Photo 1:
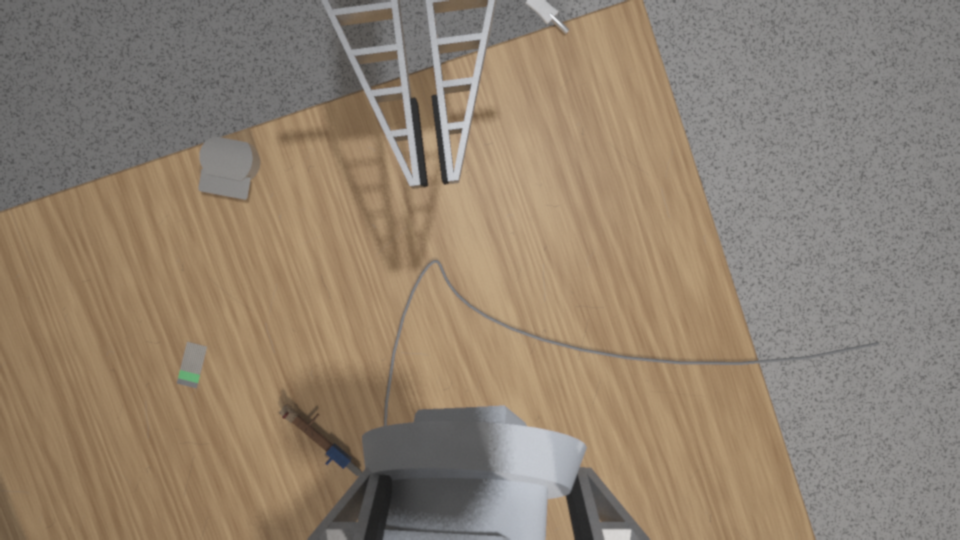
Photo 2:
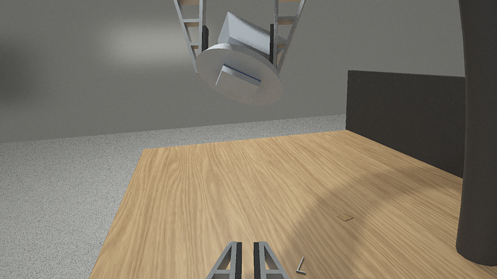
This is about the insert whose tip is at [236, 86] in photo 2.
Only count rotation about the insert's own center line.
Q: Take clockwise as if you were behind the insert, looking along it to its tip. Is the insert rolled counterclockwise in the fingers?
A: yes
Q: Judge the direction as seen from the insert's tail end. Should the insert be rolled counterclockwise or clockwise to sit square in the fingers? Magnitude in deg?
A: clockwise, 25.7°
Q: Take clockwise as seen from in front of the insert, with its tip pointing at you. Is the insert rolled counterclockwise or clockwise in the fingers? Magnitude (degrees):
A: clockwise, 25.7°
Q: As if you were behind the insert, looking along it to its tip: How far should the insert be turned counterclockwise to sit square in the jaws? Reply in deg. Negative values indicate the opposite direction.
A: -25.7
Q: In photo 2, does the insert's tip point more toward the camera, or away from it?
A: toward
